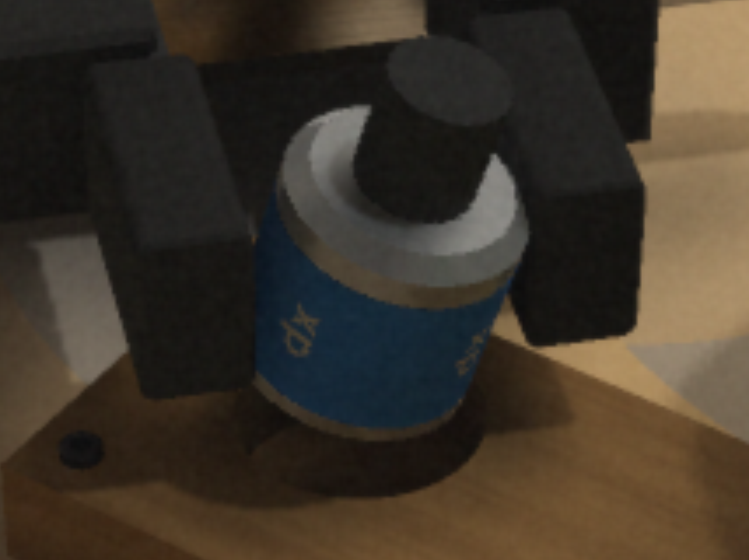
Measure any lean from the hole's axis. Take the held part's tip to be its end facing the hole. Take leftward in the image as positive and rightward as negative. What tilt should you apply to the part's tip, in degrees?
-15°
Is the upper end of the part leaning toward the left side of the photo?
No
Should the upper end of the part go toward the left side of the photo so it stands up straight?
Yes
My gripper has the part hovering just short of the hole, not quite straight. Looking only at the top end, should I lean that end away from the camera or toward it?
Away from the camera.
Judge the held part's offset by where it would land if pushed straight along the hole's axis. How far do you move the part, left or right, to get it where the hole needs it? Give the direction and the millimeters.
2 mm right
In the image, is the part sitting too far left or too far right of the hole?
Left
